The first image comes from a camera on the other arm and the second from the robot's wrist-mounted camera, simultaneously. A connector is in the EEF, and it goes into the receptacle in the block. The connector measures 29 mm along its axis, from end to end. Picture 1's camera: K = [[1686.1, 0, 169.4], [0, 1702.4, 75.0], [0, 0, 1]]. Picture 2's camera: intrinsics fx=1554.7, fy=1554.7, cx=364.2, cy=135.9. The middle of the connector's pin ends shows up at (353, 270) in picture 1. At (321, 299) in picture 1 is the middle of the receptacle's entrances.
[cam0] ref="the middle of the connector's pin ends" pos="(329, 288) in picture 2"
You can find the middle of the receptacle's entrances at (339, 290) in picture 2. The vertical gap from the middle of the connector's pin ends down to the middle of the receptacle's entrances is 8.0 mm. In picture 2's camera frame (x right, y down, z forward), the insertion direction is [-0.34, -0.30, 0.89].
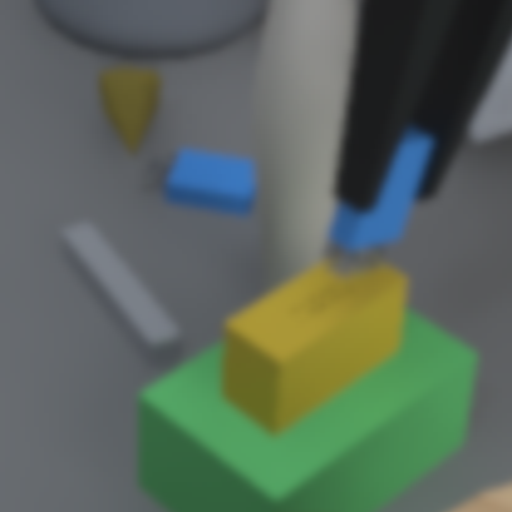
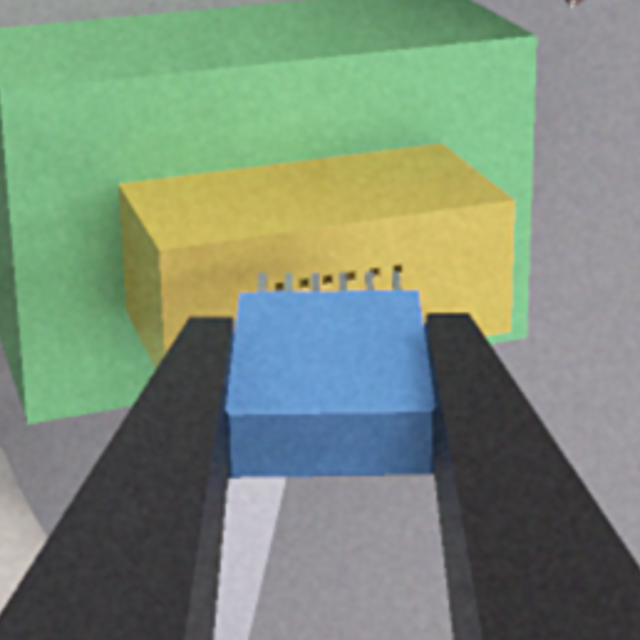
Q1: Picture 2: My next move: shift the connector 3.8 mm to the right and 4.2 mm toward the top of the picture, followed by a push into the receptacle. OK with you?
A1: No. That move goes the wrong way. Tilt the connector's tail end 19° to the right, pivoting on its tip. Shift the connector 3.8 mm to the right and 4.2 mm toward the bottom of the picture. Then slide it straight in.
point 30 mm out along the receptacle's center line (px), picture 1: (332, 177)
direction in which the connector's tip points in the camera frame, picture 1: [-0.25, 0.91, 0.32]
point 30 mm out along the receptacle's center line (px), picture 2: (456, 427)
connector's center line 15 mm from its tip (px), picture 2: (330, 360)
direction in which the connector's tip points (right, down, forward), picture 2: [-0.03, -0.33, 0.95]
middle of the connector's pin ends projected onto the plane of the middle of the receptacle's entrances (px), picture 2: (303, 257)
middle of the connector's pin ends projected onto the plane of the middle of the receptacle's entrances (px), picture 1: (349, 301)
